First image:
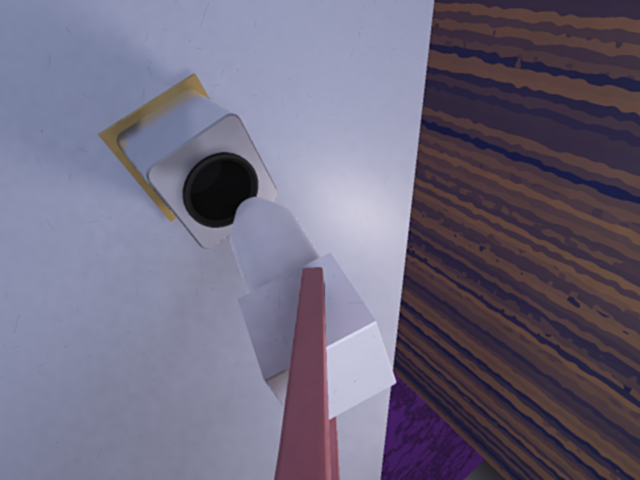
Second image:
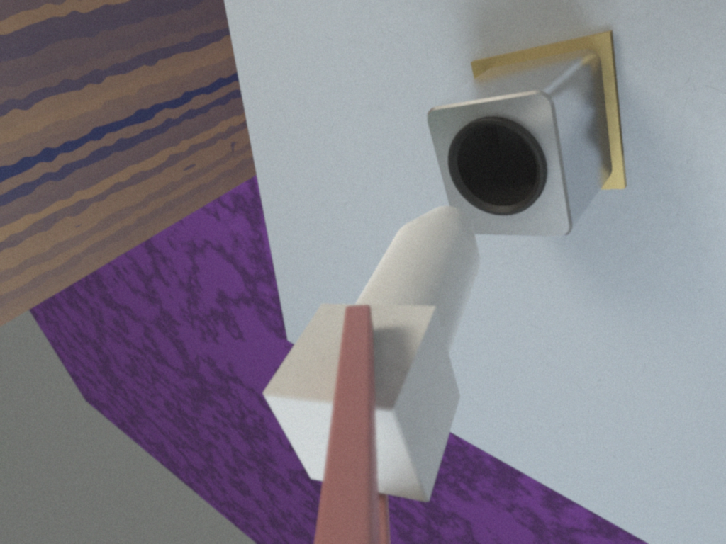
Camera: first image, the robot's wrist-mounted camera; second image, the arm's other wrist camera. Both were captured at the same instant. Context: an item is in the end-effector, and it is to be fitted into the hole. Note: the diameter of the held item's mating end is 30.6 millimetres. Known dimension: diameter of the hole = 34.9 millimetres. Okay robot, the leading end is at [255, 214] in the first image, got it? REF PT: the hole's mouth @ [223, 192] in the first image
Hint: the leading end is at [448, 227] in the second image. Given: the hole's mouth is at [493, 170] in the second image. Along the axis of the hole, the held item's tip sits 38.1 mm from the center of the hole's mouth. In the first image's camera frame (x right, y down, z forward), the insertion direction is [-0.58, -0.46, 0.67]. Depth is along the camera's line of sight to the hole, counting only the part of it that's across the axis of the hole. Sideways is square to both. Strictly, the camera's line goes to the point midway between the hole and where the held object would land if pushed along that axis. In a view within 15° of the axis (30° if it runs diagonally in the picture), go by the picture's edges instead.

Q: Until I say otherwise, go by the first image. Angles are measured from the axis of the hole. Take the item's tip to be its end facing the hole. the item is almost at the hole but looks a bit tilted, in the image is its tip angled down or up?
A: its tip is angled up.
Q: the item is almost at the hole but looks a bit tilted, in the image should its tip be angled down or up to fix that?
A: its tip should be angled down.
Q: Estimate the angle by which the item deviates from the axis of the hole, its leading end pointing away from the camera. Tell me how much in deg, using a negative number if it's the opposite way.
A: +7
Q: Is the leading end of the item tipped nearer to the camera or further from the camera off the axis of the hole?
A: further
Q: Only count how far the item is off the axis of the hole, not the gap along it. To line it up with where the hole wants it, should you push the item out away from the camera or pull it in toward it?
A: Push out
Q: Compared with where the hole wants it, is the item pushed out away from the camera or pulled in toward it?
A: Pulled in
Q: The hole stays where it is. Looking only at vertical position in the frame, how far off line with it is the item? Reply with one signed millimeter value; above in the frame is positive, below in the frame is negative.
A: +2 mm
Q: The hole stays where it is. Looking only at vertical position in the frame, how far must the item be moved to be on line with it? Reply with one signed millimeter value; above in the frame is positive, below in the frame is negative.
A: -2 mm
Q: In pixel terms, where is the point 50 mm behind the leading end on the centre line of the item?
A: [287, 281]
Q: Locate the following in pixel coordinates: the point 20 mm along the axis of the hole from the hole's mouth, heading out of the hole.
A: [240, 207]
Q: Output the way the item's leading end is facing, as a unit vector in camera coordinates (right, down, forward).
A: [-0.36, -0.55, 0.76]
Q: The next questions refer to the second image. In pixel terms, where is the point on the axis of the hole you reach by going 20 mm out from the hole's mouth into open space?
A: [470, 191]
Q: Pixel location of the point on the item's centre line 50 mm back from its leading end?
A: [407, 316]
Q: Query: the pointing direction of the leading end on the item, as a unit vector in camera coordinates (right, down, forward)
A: [0.36, -0.60, 0.72]
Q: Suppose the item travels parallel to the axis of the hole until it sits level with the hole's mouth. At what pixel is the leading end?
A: [493, 182]
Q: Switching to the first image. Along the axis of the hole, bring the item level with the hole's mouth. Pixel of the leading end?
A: [220, 183]
